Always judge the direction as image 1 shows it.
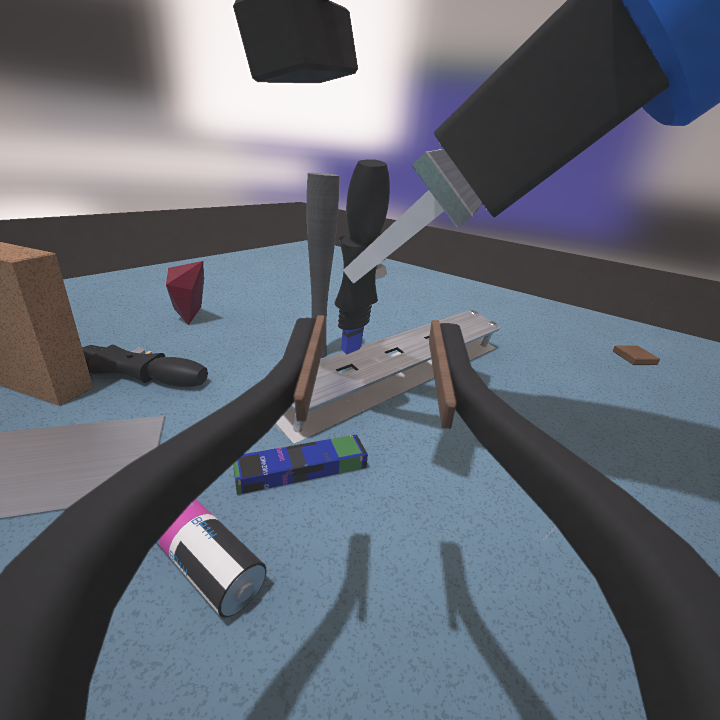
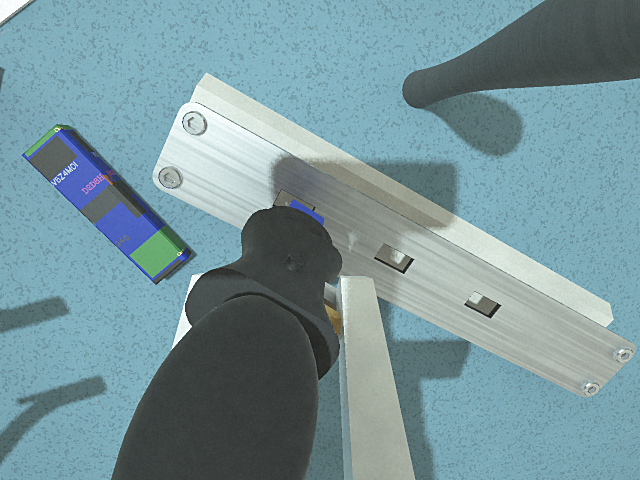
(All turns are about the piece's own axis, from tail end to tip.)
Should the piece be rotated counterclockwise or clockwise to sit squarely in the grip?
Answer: Counterclockwise
